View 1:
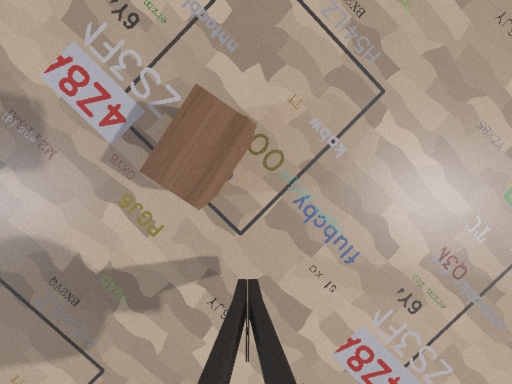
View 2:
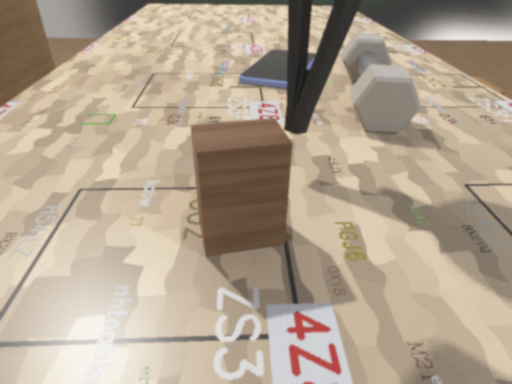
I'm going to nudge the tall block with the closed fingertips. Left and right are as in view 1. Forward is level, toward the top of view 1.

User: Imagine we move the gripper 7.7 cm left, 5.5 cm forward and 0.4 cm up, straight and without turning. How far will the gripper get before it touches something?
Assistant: All the way

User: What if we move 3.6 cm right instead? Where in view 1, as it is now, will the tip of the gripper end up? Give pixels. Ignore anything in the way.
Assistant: [315, 288]
